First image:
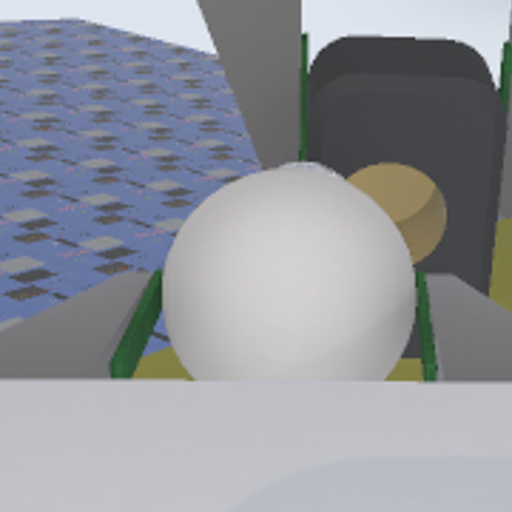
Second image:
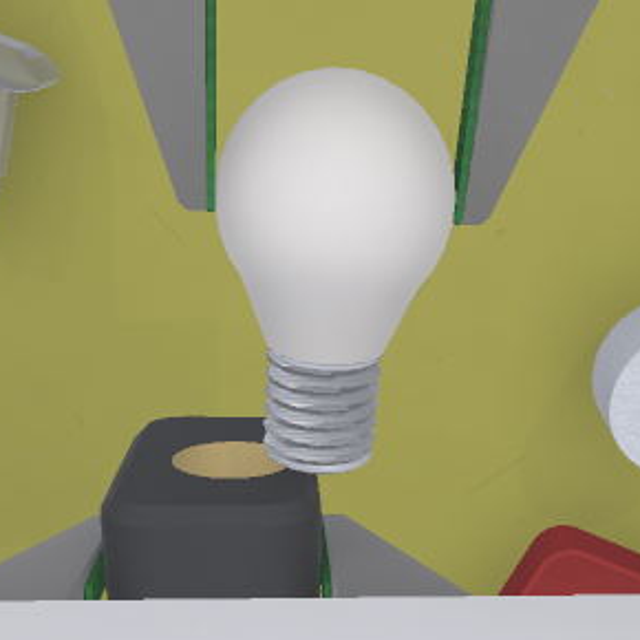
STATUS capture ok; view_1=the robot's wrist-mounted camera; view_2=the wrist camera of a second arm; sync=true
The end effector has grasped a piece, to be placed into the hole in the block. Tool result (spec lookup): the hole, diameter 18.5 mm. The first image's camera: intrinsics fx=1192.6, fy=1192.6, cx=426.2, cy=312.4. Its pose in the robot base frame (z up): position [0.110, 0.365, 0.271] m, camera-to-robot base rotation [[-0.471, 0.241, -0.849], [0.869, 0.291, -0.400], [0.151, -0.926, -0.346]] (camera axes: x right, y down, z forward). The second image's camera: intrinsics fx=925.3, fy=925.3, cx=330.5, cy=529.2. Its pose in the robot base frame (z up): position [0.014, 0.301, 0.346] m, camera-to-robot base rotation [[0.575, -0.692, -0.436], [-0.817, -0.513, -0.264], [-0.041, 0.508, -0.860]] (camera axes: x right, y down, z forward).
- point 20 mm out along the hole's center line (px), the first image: (395, 278)
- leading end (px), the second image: (318, 450)
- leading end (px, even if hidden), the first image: (304, 212)
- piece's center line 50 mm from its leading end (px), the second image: (342, 88)
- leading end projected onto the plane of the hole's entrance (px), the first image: (304, 207)
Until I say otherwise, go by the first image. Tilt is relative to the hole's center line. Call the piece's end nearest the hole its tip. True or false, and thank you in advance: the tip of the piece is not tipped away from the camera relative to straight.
False
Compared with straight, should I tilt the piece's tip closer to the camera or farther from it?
Closer to the camera.
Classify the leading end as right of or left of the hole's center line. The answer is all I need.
left
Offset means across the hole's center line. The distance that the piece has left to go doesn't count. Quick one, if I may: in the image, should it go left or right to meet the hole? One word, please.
right
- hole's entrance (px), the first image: (387, 218)
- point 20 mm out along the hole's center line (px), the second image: (229, 326)
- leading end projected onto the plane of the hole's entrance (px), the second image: (318, 461)
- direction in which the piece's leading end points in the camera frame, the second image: [-0.07, 0.86, 0.50]
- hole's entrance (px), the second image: (232, 458)
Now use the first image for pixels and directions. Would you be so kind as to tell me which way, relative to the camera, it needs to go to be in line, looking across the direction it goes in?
Away from the camera
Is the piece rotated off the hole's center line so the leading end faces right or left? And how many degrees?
right, 2°
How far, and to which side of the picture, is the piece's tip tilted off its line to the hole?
2° to the right
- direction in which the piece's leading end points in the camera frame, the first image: [-0.05, -0.36, 0.93]
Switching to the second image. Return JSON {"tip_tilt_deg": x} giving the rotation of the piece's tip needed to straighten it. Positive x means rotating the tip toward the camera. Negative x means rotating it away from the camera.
{"tip_tilt_deg": 9}
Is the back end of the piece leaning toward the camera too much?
Yes
